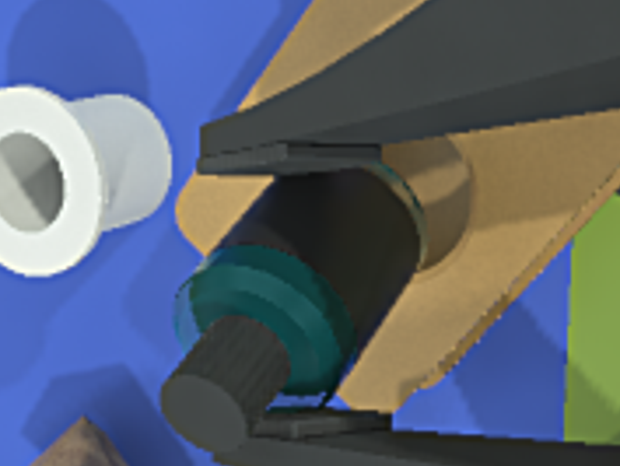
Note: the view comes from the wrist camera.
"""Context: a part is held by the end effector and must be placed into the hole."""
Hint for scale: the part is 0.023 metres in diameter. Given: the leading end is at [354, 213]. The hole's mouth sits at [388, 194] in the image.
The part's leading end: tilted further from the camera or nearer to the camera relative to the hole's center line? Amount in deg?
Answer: nearer, 6°

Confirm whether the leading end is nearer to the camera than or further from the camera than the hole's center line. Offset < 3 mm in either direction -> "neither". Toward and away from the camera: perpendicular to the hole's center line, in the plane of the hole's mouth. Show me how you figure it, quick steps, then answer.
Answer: Leading end at [354, 213], hole at [388, 194]
Gap along the axis ≈ 15.8 mm
Pushed straight in, it lands at [403, 193]
Its miss has a component of 13.4 px nearer to the camera
Scale that way ≈ 6.13 px/mm
Offset = 13.4 / 6.13 = 2.2 mm
=> neither

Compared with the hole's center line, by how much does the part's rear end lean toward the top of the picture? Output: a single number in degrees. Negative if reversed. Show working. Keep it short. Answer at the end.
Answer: Leading end at [354, 213]
30 mm back along its center line: [258, 339]
If it were straight, that would be at [240, 258]
The difference has a component of 82.9 px toward the bottom of the picture
At about 8.24 px/mm, that's 82.9 / 8.24 = 10.1 mm
Its rear end leans asin(10.1 / 30) = 20° that way, so its leading end points toward the top of the picture
=> -20

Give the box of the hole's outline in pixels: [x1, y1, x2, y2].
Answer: [314, 109, 468, 276]

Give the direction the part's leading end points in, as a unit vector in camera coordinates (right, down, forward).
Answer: [0.47, -0.56, 0.69]

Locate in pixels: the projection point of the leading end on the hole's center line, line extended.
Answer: [339, 213]
